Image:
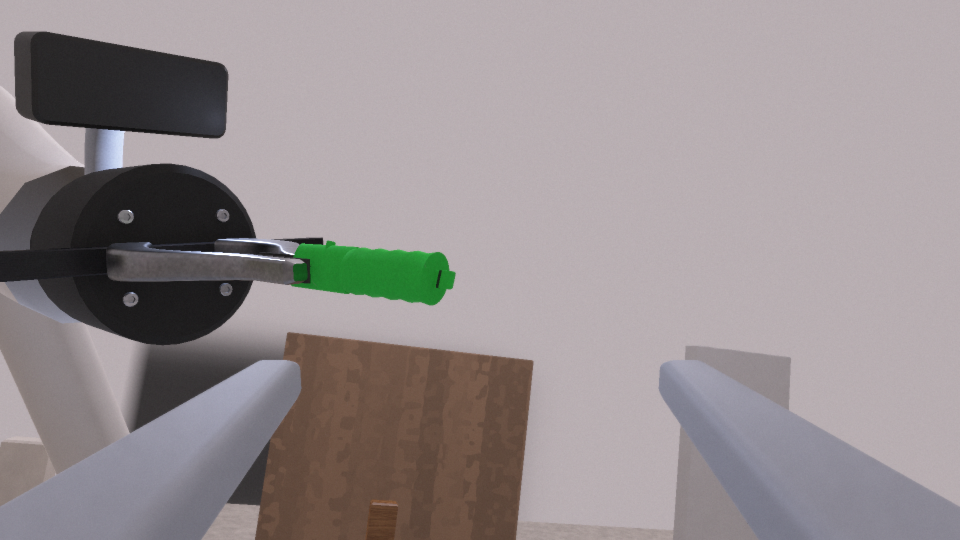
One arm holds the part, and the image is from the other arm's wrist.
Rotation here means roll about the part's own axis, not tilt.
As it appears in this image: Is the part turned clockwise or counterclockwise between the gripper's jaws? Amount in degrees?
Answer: 18° clockwise

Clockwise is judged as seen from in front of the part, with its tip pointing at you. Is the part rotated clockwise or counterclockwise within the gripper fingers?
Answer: clockwise

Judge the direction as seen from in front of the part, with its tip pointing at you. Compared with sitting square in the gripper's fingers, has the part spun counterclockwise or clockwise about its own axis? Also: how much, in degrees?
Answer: 18° clockwise
